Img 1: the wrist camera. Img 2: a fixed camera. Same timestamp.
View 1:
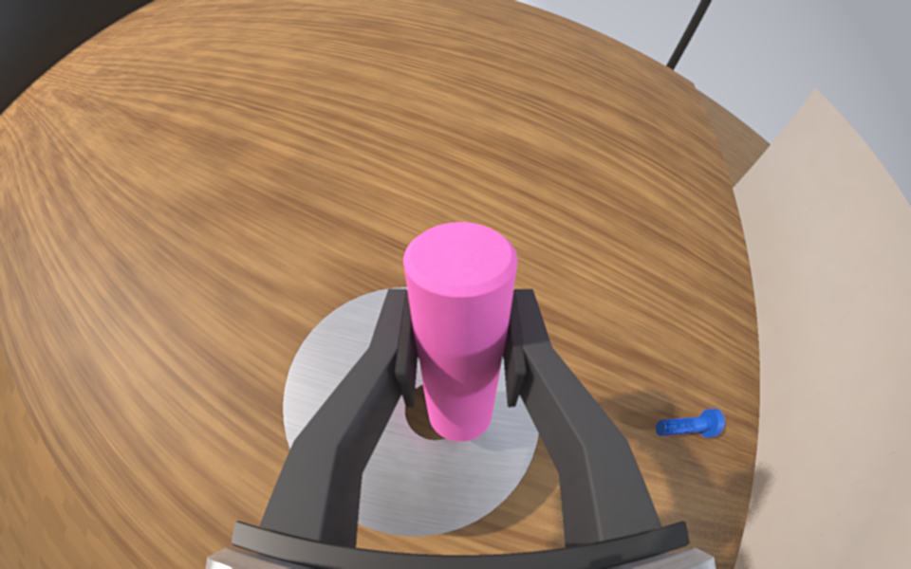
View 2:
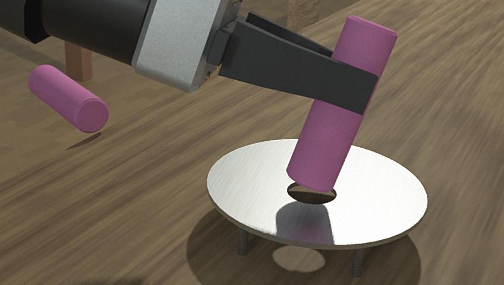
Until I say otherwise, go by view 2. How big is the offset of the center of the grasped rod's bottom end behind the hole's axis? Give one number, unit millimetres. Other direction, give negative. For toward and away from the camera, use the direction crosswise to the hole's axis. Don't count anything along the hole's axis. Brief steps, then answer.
Tip at (308, 181), hole at (311, 191)
Gap along the axis ≈ 10.7 mm
Pushed straight in, it lands at (306, 200)
Its miss has a component of 9.0 px toward the viewer
Scale that way ≈ 0.94 px/mm
Offset = 9.0 / 0.94 = 9.6 mm
Answer: -9.6
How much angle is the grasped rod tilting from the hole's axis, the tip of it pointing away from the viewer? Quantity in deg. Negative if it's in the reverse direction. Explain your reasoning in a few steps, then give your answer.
If it were straight, the grasped rod would be seen about 63° from end-on
It's seen about 74° from end-on
Its top leans 74 - 63 = 11° away from the viewer, so its tip points toward the viewer
Answer: -11
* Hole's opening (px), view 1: (434, 410)
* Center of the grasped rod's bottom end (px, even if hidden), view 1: (460, 414)
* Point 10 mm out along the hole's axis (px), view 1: (437, 407)
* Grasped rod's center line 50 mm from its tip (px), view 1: (460, 341)
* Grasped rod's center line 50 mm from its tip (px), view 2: (346, 89)
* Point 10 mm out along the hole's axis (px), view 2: (313, 174)
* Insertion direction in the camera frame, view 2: [-0.05, 0.91, 0.42]
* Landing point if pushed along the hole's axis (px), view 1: (456, 417)
